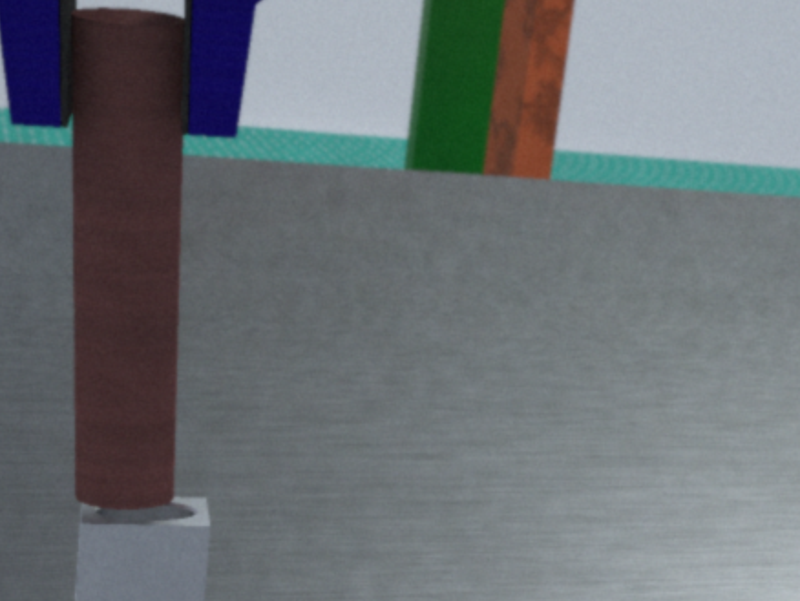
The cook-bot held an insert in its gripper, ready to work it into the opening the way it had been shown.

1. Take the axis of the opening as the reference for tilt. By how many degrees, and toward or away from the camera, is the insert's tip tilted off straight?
12 degrees, away from the camera.
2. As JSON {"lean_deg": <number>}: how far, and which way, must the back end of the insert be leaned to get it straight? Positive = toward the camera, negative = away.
{"lean_deg": -12}
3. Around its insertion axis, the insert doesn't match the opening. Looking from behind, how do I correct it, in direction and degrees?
Counter-clockwise by 5°
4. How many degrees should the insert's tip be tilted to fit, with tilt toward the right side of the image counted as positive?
-3°
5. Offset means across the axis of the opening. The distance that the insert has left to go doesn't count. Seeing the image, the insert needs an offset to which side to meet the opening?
The right
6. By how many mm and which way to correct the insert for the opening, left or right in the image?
4 mm right
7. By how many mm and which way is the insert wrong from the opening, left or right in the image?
4 mm left
